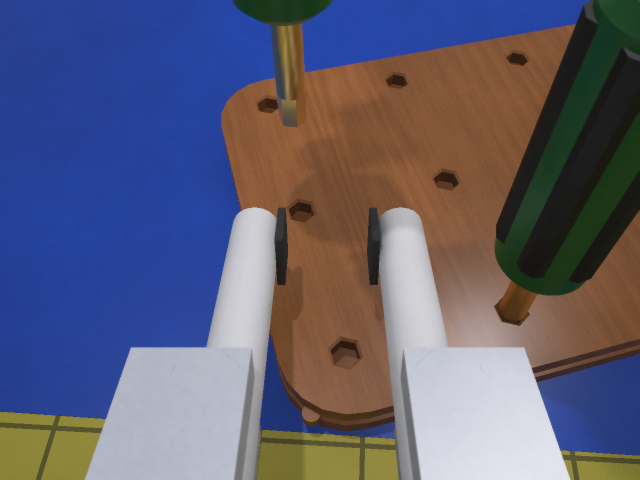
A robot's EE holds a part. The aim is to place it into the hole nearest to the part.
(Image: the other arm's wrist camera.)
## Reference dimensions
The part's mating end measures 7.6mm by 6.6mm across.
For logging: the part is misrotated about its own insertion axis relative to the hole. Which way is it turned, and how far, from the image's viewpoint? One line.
counterclockwise 6 degrees
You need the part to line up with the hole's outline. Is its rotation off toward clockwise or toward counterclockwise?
It's off toward counterclockwise.
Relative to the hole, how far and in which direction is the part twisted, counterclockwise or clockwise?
It's twisted 6° counterclockwise.
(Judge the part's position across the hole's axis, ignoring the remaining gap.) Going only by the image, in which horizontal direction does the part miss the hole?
Leftward
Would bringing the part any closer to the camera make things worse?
No
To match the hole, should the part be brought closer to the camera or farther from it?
Closer
